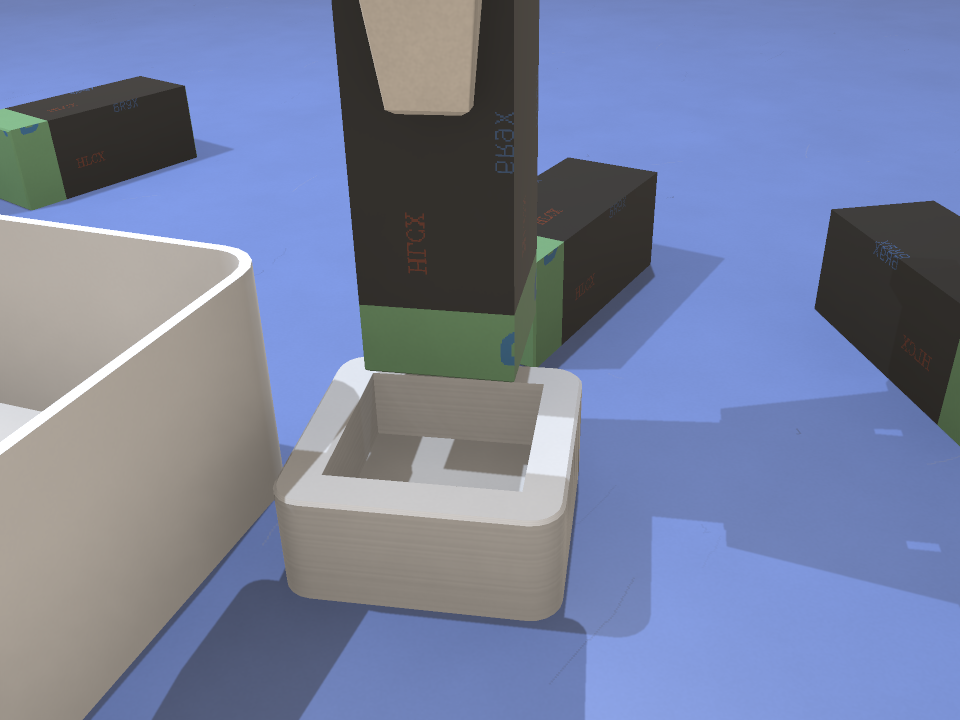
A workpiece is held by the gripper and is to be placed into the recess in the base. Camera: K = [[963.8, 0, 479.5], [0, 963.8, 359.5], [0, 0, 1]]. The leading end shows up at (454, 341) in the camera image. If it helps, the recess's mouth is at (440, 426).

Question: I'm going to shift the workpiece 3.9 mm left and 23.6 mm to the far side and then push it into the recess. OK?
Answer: Not yet. That move goes the wrong way. Shift the workpiece 3.9 mm left and 23.6 mm to the near side. Then guide it straight in.

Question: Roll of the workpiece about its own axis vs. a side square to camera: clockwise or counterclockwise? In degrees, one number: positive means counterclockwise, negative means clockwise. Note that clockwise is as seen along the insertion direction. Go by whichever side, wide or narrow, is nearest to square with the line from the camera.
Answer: -13

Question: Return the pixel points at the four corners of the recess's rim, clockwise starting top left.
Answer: (373, 372), (543, 384), (522, 491), (321, 474)

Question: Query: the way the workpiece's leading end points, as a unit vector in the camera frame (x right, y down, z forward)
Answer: [0.02, 0.87, 0.50]

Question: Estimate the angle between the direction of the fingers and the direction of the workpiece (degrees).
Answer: 1

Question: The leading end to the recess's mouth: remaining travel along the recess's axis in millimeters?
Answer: 7.3 mm

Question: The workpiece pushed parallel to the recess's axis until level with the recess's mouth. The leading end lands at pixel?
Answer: (455, 369)

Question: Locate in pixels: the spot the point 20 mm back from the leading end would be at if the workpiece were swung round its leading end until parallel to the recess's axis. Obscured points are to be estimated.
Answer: (451, 261)
